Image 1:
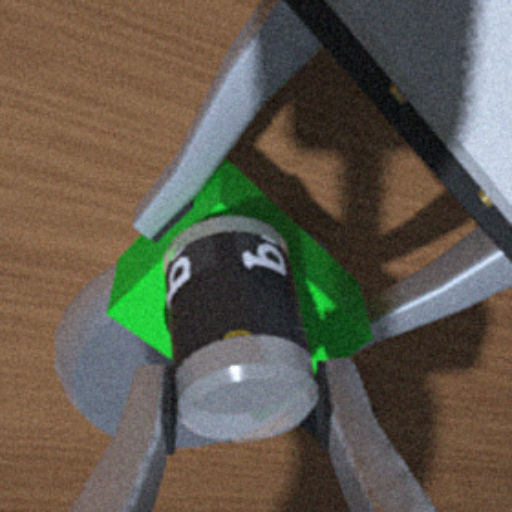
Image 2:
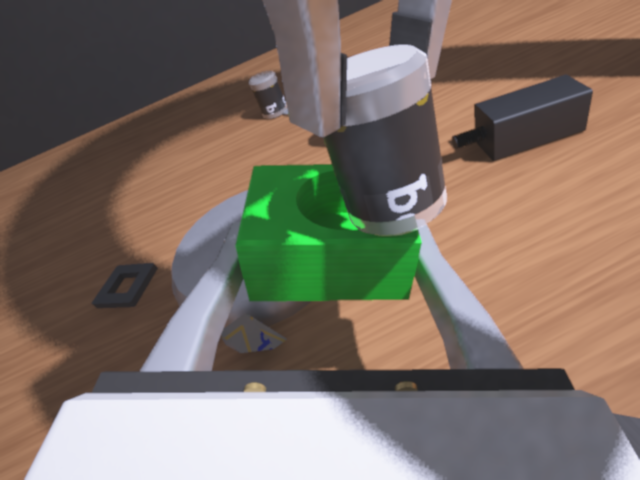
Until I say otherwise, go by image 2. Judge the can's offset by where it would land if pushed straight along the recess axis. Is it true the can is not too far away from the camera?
Yes
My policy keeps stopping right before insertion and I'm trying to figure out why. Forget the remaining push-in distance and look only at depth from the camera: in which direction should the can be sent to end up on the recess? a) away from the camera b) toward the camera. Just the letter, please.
a
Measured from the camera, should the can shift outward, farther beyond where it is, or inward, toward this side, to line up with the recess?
Outward
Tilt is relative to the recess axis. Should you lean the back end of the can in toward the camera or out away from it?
toward
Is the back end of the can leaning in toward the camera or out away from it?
away
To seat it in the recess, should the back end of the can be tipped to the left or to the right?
right
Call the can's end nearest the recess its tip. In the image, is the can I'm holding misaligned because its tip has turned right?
Yes
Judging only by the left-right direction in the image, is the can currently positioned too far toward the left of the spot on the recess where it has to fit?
No
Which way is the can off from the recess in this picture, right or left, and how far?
Right, 16.9 mm
